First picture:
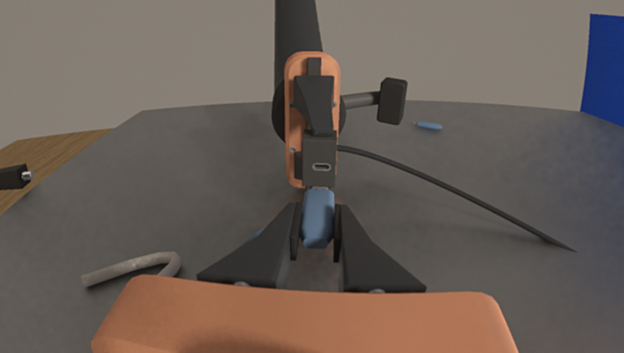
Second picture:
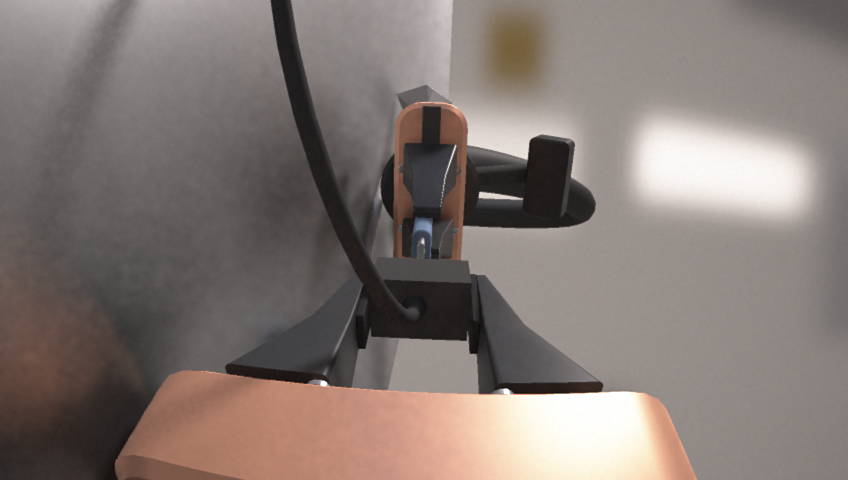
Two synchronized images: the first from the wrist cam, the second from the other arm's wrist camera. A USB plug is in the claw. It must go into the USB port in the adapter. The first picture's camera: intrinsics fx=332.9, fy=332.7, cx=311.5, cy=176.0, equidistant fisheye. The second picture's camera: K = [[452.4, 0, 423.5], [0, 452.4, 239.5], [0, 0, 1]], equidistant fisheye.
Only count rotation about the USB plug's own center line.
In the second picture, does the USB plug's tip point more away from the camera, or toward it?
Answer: Toward

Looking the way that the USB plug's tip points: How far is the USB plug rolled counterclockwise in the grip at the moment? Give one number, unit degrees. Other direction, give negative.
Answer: 0
